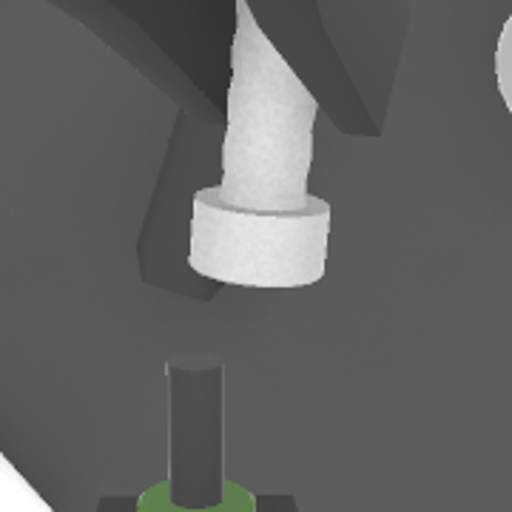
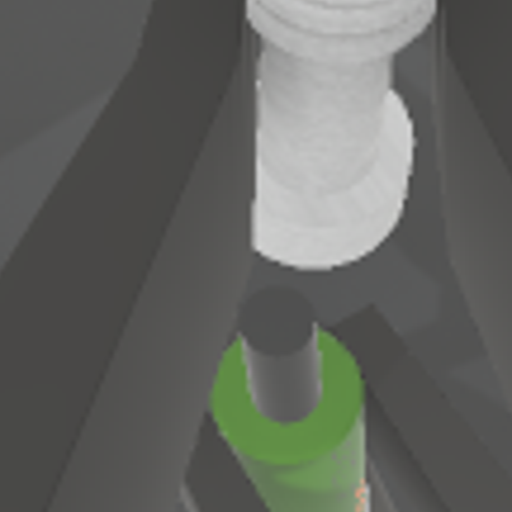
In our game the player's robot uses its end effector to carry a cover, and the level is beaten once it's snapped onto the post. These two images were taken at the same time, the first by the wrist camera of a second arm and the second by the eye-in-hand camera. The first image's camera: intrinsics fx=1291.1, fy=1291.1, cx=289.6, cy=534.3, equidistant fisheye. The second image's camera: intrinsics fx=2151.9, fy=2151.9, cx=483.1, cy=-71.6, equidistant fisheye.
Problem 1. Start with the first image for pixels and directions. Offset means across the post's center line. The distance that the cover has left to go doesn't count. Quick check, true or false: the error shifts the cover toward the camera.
False
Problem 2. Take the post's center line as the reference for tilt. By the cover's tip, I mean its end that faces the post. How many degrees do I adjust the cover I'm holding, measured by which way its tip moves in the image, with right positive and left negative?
4.2°
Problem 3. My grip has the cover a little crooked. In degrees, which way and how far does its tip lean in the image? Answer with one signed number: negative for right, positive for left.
4.2°
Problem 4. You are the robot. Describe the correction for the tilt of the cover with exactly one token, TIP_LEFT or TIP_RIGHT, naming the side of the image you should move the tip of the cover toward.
TIP_RIGHT
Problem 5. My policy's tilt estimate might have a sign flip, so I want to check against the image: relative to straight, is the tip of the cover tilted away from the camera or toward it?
The tip is tilted away from the camera.
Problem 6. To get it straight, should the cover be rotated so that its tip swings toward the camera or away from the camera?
Toward the camera
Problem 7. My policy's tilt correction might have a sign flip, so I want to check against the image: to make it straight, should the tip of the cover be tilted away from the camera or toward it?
The tip should be tilted toward the camera.
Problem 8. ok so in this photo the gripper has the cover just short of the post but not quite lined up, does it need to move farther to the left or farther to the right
farther to the left
